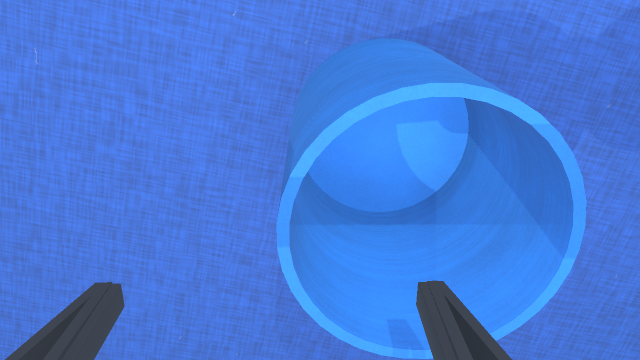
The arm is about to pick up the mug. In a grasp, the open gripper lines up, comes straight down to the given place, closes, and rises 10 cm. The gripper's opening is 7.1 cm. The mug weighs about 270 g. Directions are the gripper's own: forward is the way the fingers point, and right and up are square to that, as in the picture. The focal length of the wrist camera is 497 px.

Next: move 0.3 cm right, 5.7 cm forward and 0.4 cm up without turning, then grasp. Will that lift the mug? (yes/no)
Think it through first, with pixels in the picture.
Open fingertips: (188, 188) and (393, 187)
Their height above the table: 6.6 cm
Way in: clear.
The fingers overlap it by 3.6 cm from their tips.
Width at the pads: 0.3 cm
Once gripped, the pads press on it head-on.
Weight: about 270 g
Center of mass: (402, 177), 4.4 cm horizontally from the middle of where it's gripped
The pads can hold that.
Answer: yes

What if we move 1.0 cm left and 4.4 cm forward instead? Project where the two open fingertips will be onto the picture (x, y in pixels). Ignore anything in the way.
(140, 214) and (359, 213)

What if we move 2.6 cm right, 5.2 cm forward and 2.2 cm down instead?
(256, 260) and (455, 260)
